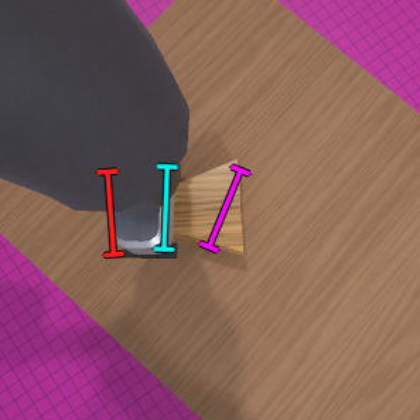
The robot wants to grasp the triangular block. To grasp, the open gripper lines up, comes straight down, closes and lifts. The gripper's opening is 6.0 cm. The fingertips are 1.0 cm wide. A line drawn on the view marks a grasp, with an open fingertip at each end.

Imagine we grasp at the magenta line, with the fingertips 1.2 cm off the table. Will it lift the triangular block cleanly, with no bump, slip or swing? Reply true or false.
false
